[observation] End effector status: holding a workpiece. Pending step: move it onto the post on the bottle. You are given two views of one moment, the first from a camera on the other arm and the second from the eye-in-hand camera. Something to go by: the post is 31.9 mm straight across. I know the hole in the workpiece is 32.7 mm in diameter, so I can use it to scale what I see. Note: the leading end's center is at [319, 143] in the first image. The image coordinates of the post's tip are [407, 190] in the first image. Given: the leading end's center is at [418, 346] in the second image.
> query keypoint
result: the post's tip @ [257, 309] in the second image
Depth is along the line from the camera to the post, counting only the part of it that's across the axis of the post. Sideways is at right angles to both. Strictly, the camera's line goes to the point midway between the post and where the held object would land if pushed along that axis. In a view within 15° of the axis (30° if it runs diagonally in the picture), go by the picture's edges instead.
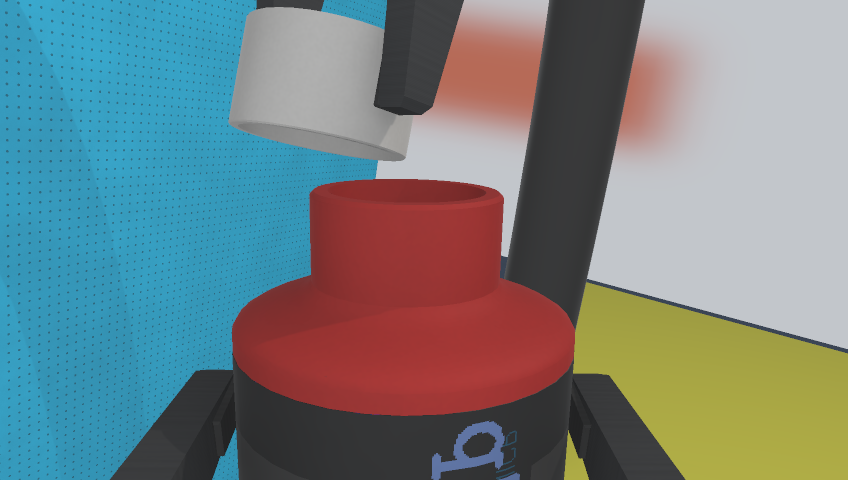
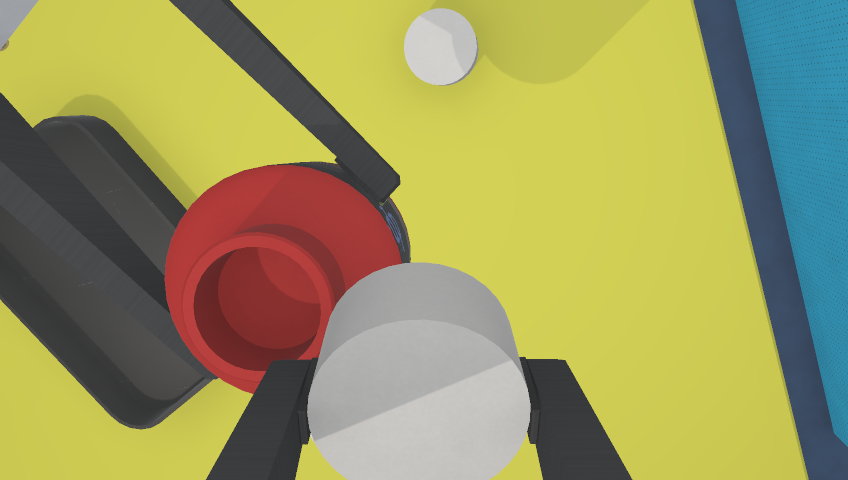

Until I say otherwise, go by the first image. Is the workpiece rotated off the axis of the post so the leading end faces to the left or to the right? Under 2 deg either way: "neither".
Left
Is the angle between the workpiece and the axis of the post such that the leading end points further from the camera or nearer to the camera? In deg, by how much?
Nearer, 10 deg
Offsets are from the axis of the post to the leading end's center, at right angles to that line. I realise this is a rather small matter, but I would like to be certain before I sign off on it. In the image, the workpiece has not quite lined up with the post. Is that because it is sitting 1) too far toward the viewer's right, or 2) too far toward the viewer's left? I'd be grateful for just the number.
2
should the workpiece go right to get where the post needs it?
yes
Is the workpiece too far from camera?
Yes
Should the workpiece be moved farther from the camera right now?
No
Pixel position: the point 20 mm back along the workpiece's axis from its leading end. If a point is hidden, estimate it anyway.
[336, 47]
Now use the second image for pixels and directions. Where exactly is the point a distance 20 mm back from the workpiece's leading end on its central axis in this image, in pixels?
[419, 412]
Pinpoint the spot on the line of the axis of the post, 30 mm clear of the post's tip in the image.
[201, 360]
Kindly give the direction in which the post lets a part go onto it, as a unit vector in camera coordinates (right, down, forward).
[0.02, -0.15, 0.99]
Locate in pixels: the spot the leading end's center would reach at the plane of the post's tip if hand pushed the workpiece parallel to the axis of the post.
[419, 337]
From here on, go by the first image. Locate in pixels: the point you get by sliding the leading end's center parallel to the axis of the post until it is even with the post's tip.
[319, 169]
